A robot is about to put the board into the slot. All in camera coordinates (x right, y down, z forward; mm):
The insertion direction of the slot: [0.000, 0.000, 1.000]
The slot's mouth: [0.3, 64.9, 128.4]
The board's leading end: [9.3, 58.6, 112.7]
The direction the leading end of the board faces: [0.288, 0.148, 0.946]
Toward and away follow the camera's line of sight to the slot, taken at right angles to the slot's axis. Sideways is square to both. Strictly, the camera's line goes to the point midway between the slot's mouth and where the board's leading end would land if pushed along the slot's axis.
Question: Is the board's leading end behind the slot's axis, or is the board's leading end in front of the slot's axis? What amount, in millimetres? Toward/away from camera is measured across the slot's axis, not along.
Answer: In front, 5.6 mm

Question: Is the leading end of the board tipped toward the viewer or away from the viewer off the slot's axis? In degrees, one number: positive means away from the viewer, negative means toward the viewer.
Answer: 10

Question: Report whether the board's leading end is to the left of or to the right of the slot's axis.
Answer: Right

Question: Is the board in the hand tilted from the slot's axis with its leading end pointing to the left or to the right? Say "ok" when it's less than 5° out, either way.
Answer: Right
